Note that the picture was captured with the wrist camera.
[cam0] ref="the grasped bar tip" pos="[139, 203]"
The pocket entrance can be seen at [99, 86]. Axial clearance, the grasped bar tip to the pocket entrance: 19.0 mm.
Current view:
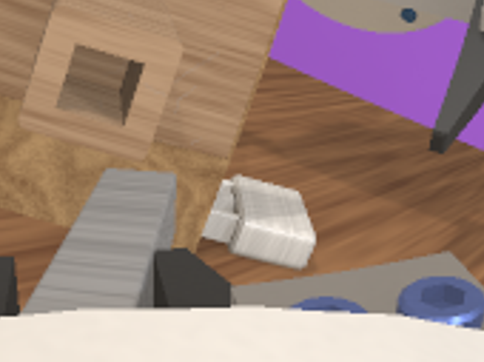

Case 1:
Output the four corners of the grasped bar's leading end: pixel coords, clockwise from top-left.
[103, 167], [176, 172], [174, 238], [102, 233]

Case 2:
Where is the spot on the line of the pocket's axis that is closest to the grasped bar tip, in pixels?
[100, 128]

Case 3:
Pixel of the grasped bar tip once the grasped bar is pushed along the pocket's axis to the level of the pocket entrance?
[133, 153]

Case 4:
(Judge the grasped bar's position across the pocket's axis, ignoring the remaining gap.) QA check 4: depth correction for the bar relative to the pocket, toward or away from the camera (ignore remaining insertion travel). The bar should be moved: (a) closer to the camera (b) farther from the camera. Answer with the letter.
a

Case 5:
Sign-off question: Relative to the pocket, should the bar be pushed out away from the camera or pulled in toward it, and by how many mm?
In toward the camera, 12 mm

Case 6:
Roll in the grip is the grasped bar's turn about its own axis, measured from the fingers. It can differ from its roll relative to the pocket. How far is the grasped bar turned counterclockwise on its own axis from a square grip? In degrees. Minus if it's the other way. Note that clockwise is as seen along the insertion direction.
-4

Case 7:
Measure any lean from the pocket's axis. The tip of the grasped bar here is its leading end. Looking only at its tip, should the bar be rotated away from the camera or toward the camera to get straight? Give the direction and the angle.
Toward the camera, 5°

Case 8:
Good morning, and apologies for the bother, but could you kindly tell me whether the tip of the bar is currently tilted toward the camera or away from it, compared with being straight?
Away

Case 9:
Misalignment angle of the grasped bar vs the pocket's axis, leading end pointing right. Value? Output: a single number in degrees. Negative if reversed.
+11

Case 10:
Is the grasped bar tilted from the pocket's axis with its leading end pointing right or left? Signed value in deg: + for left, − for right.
-11

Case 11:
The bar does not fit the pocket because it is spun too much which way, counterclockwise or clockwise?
counterclockwise

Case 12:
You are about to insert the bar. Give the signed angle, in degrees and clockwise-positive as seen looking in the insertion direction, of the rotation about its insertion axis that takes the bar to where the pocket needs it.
+17°
